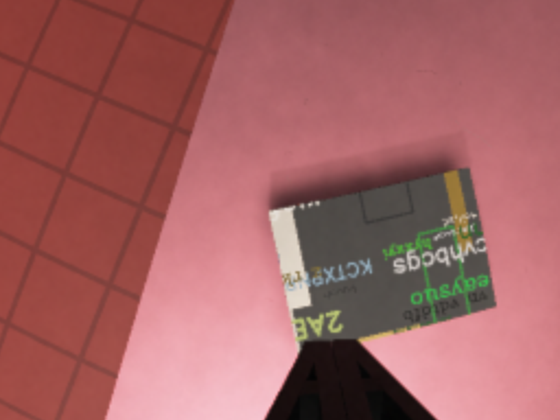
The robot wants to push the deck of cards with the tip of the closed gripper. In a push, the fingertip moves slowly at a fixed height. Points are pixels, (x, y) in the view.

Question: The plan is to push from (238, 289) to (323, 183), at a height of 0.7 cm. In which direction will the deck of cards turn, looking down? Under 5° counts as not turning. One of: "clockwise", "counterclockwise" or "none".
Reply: clockwise
